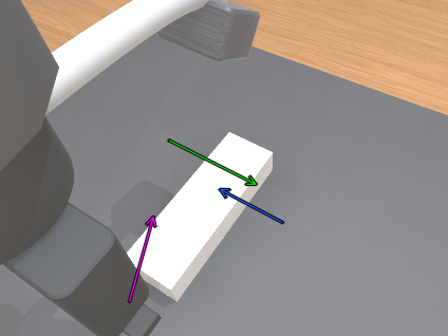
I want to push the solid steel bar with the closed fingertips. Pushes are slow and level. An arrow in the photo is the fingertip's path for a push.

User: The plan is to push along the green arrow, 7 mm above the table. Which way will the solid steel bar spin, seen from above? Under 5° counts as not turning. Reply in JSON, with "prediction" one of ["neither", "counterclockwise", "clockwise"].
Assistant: {"prediction": "clockwise"}
